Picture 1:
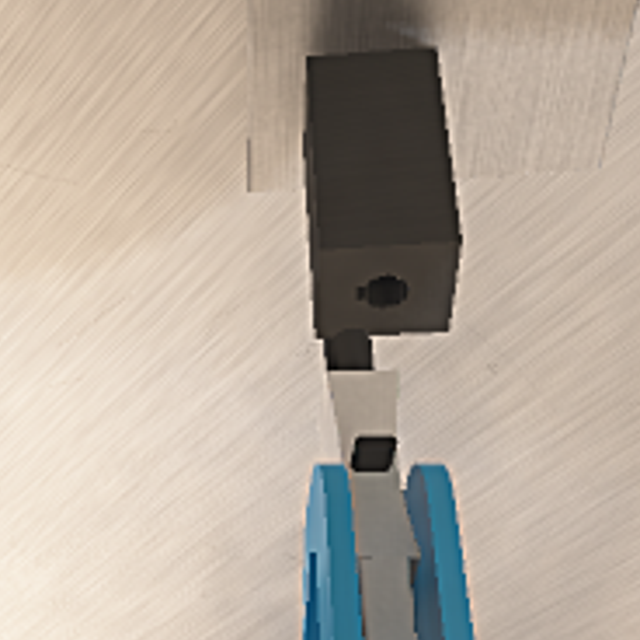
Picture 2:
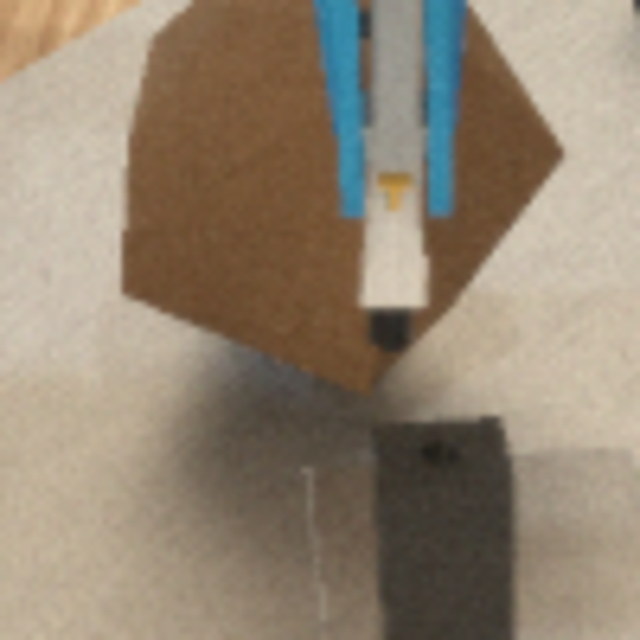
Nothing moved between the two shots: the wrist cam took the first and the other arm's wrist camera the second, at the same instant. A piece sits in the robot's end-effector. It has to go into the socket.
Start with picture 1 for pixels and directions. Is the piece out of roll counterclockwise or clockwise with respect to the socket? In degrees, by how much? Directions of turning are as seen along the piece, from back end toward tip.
clockwise, 4°

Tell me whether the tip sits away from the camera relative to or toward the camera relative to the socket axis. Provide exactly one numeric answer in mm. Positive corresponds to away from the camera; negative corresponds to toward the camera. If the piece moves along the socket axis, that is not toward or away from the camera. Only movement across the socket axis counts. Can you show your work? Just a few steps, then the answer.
Picture 1: tip at x=350, y=340, socket at x=385, y=292
Picture 2: tip at x=393, y=342, socket at x=442, y=452
Let g be the gap along the axis, d the offset away from picture 1's camera, and s the offset to the right in picture 1
s ≈ -3.6 mm
In picture 1 it looks 3.9 mm out along the axis: 0.71 g + 0.7 d + 0.01 s = 3.9
In picture 2 it looks 11.1 mm out along the axis: 0.84 g - 0.54 d + 0.11 s = 11.1
Solving: g = 10.5 mm, d = -5.0 mm
So: -5.0

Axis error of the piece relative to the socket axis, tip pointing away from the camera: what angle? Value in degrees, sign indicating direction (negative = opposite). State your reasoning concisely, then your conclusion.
If it were straight, the piece would be seen about 47° from end-on
It's seen about 50° from end-on
Its back end leans 50 - 47 = 3° away from the camera, so its tip points toward the camera
So: -3
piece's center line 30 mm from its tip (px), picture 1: x=380, y=618
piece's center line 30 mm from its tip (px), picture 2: x=394, y=76
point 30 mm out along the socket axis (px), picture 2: x=435, y=188
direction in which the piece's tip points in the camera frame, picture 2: [-0.03, 0.70, 0.71]
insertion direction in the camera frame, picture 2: [0.00, 0.73, 0.68]
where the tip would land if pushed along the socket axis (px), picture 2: x=396, y=430
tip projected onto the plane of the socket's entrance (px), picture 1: x=344, y=259
